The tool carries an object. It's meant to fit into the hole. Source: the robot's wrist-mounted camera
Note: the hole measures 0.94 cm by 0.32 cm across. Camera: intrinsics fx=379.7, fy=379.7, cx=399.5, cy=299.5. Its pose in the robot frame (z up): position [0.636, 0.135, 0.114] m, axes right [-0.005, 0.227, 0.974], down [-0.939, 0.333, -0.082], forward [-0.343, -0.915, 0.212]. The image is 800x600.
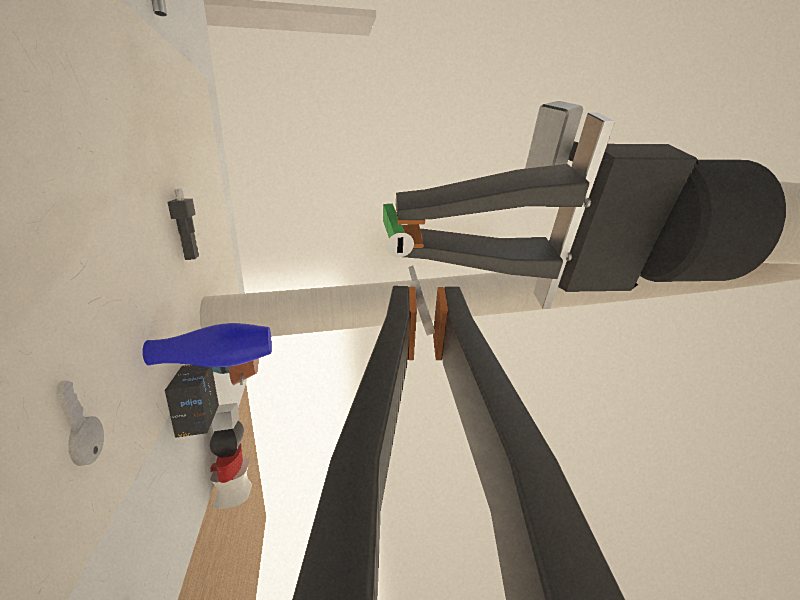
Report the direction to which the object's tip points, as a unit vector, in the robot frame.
[0.15, -0.98, 0.14]
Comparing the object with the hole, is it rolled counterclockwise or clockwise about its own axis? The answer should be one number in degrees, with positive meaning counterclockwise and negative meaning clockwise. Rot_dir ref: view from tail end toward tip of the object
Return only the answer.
18
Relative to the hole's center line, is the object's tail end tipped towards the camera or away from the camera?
towards
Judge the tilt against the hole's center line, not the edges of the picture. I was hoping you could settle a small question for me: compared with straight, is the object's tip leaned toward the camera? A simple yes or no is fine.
No
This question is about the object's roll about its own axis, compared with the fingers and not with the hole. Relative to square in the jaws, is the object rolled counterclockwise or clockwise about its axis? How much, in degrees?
counterclockwise, 19°
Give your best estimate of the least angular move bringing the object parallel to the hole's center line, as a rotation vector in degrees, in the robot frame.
[6, 2, 9]
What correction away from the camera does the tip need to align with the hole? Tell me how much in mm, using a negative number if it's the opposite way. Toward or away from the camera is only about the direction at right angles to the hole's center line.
1
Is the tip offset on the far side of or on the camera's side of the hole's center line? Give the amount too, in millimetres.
camera's side, 1 mm
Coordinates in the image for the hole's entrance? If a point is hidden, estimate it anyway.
(400, 245)
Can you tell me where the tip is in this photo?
(412, 271)
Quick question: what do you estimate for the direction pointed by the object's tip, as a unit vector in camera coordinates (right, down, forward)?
[-0.09, -0.48, 0.87]
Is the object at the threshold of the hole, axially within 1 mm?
no
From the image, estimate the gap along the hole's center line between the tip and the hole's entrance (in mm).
27 mm
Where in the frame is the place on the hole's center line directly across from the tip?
(411, 274)
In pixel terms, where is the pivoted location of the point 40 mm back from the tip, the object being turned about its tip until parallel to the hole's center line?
(435, 328)
